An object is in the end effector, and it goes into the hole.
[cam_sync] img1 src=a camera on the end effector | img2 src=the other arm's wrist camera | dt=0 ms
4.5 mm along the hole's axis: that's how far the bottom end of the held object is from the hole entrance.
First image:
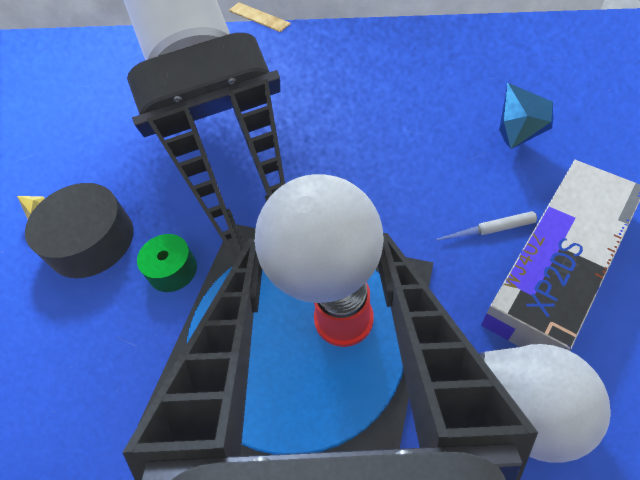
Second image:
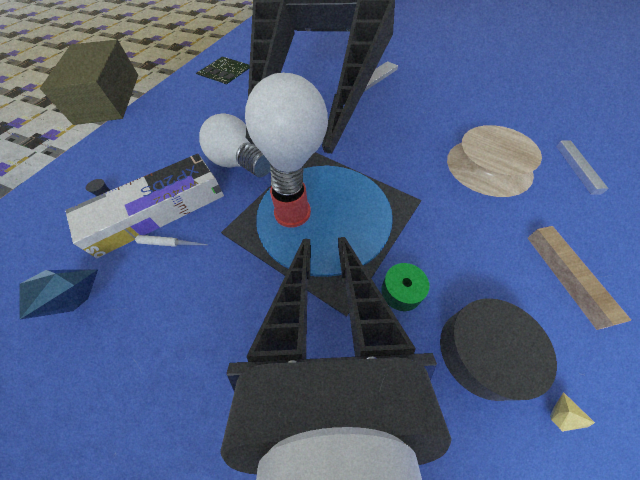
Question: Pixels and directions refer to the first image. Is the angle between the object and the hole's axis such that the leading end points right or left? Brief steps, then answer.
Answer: Leading end at (342, 292)
50 mm back along its center line: (322, 247)
If it were straight, that would be at (337, 238)
The difference has a component of 15.5 px left
At about 2.35 px/mm, that's 15.5 / 2.35 = 6.6 mm
Its upper end leans asin(6.6 / 50) = 8° that way, so its leading end points right
=> Right
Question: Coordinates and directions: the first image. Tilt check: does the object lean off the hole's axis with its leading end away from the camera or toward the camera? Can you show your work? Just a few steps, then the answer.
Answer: Leading end at (342, 292)
50 mm back along its center line: (322, 247)
If it were straight, that would be at (337, 238)
The difference has a component of 6.4 px toward the camera
At about 1.96 px/mm, that's 6.4 / 1.96 = 3.3 mm
Its upper end leans asin(3.3 / 50) = 4° that way, so its leading end points away from the camera
=> Away
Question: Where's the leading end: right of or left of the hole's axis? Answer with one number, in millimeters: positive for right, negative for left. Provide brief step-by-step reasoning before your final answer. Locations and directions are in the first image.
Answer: Leading end at (342, 292), hole at (341, 294)
Gap along the axis ≈ 4.5 mm
Pushed straight in, it lands at (343, 296)
Its miss has a component of 1.4 px right
Scale that way ≈ 1.92 px/mm
Offset = 1.4 / 1.92 = 0.7 mm
=> 0.7
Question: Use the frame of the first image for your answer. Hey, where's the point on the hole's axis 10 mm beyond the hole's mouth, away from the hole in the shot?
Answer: (340, 285)
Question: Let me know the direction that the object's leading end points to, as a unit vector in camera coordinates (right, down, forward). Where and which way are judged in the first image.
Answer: [0.21, 0.48, 0.85]
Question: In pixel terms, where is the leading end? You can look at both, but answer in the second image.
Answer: (287, 184)
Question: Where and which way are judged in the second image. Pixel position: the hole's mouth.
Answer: (288, 189)
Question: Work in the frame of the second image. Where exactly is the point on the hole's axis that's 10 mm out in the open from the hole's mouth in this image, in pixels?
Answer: (286, 181)
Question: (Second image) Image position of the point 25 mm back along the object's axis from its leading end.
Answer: (287, 160)
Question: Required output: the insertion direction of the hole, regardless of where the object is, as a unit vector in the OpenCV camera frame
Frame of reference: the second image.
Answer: [0.02, 0.53, 0.85]
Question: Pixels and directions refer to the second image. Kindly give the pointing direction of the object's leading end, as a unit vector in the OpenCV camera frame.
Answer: [-0.12, 0.55, 0.83]
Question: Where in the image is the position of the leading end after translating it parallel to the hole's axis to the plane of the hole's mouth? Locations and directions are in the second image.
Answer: (287, 188)
